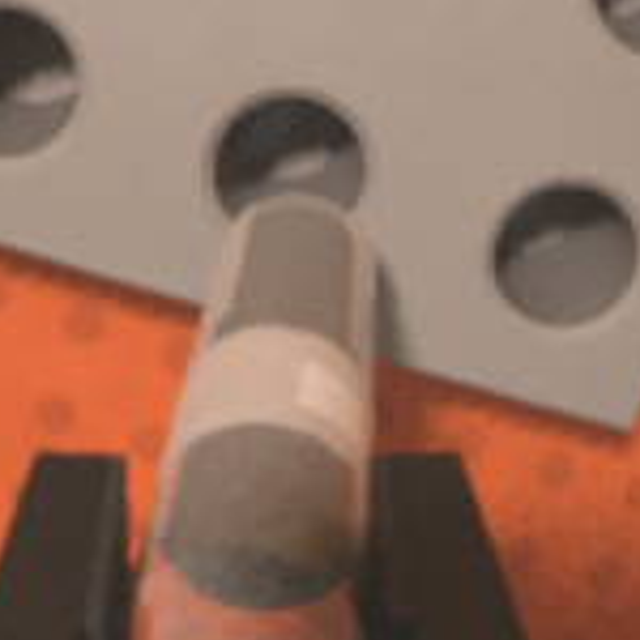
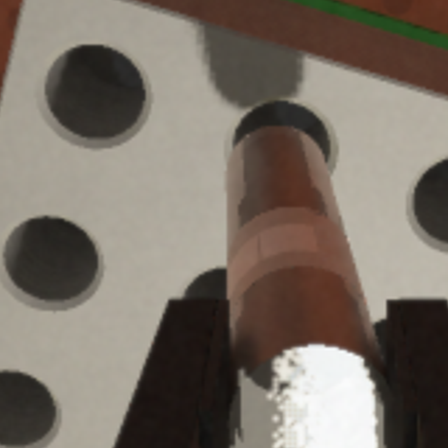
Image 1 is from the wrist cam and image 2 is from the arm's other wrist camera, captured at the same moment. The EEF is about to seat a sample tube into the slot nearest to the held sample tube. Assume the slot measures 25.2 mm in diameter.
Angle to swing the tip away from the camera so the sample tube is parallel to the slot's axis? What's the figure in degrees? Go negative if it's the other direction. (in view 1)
2.4

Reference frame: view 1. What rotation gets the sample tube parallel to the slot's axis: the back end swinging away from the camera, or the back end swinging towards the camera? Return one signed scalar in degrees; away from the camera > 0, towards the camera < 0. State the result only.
-2.4

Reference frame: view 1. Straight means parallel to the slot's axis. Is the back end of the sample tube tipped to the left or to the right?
left

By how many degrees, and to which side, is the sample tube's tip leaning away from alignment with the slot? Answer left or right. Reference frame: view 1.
4.7 degrees, right

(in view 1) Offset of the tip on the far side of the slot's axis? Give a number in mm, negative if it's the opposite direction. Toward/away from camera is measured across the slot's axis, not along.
6

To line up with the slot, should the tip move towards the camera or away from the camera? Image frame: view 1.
Towards
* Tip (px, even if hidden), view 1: (296, 264)
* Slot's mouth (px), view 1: (289, 174)
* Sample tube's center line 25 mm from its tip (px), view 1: (287, 331)
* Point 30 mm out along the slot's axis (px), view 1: (295, 227)
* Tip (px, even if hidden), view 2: (276, 172)
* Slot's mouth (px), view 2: (281, 150)
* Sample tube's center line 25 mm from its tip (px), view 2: (282, 213)
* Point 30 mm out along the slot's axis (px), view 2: (277, 198)
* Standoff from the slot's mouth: 29 mm
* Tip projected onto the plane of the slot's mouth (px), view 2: (279, 128)
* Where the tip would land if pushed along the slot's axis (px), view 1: (291, 210)
